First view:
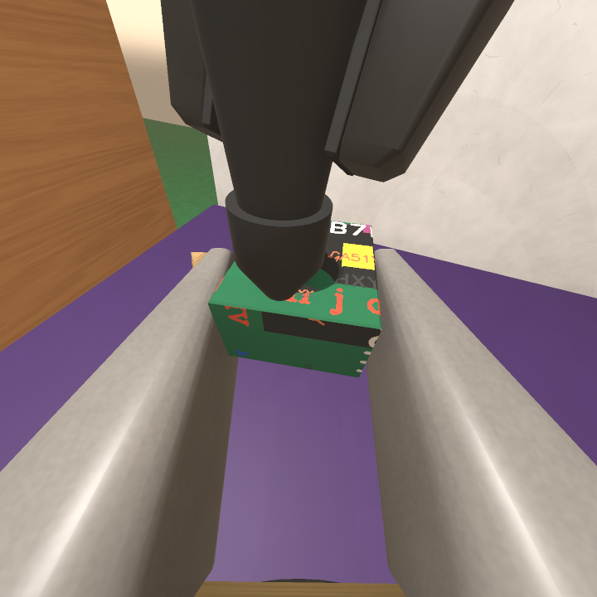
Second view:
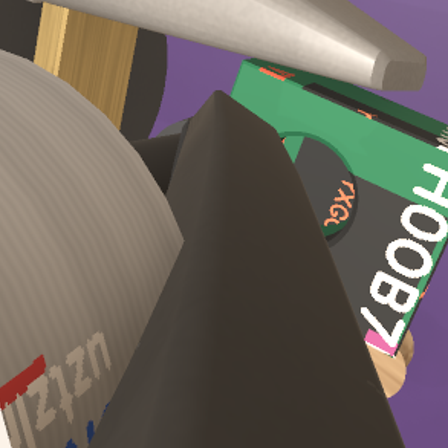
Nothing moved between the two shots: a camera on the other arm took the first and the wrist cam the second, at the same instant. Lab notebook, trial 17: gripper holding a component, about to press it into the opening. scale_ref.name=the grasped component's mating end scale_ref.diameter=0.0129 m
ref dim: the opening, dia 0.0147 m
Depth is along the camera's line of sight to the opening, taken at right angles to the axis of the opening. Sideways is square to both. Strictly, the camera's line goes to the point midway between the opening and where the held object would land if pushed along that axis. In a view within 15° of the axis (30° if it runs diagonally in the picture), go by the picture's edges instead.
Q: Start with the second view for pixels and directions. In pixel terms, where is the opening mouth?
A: (296, 193)
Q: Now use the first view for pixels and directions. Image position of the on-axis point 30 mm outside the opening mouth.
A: (314, 14)
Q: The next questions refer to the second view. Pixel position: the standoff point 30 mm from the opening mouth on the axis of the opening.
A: (196, 269)
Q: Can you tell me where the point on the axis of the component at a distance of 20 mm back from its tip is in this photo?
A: (174, 189)
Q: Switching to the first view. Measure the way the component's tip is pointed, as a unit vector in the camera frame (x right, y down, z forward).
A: [-0.07, 0.69, 0.72]
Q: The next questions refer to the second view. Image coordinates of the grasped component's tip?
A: (245, 150)
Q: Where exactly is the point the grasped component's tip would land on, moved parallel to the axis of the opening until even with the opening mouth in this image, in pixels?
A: (245, 150)
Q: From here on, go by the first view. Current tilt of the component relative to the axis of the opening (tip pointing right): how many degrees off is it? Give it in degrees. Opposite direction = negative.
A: -1.7
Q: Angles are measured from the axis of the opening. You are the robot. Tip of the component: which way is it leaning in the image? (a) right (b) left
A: b
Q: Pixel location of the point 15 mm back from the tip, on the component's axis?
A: (280, 199)
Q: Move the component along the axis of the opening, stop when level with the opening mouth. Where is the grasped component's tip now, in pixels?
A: (279, 290)
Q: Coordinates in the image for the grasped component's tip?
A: (279, 289)
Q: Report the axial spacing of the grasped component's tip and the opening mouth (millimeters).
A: 0
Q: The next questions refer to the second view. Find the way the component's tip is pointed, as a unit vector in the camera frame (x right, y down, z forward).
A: [0.34, -0.15, 0.93]
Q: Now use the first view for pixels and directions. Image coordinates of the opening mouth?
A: (301, 263)
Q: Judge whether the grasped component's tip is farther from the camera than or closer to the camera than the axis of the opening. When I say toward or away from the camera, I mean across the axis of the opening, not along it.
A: closer
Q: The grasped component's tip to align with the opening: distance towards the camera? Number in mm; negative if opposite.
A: -8
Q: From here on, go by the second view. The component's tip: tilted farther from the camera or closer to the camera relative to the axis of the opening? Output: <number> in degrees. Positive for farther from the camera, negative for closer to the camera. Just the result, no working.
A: -1.3
